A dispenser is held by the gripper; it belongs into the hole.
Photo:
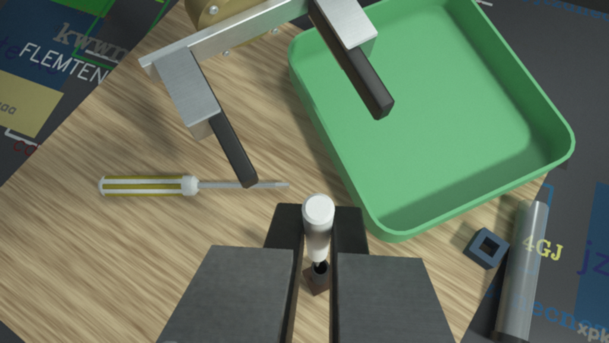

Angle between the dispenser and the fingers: 38 degrees
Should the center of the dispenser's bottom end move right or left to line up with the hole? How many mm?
Right, 1.7 mm
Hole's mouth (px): (320, 267)
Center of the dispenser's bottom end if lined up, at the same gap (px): (320, 265)
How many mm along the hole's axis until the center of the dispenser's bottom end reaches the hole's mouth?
Unclear from nearly end-on: roughly 0 to 20 mm. A side view would help.
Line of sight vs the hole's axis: 7 degrees
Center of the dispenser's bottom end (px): (317, 265)
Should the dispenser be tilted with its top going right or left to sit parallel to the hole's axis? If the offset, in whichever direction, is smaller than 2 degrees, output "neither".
neither
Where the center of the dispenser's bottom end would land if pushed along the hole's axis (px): (317, 267)
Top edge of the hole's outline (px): (320, 260)
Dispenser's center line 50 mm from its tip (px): (317, 249)
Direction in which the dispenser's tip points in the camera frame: [0.03, 0.34, 0.94]
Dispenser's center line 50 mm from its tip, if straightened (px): (317, 249)
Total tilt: 0 degrees
